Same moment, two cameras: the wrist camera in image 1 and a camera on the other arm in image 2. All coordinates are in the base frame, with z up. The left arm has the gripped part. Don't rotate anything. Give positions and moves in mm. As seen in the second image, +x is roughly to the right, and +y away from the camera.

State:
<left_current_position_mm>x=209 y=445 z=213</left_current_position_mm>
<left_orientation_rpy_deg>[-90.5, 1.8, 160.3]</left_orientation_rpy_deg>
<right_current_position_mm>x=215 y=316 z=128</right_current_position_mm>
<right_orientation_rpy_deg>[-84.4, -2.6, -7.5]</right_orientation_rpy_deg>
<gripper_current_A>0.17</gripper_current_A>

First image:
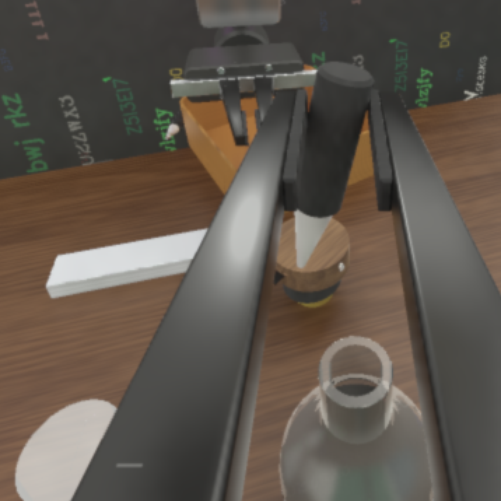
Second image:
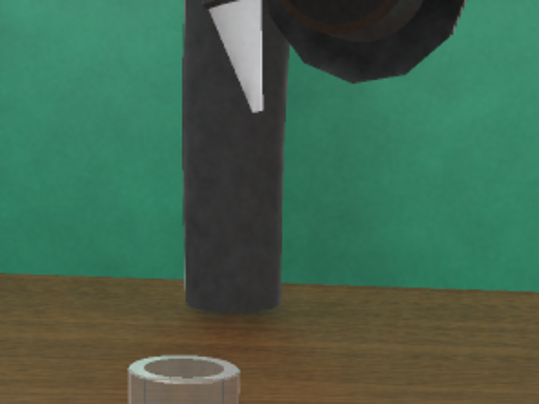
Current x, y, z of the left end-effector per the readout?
x=209 y=445 z=213

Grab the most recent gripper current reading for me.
0.17 A

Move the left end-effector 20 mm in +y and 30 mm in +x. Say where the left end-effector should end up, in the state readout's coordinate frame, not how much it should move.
x=239 y=465 z=213
